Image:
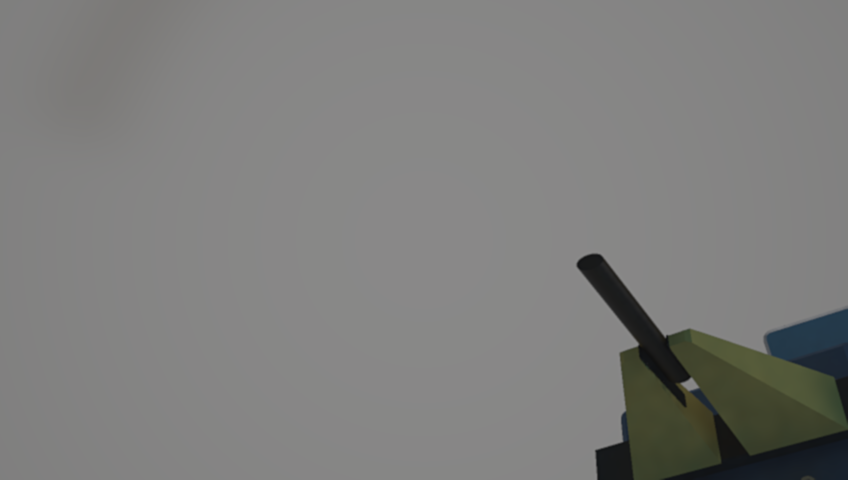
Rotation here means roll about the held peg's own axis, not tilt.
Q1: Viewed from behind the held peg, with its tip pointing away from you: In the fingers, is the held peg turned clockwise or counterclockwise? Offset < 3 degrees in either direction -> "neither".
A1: counterclockwise
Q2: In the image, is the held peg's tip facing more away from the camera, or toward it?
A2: toward
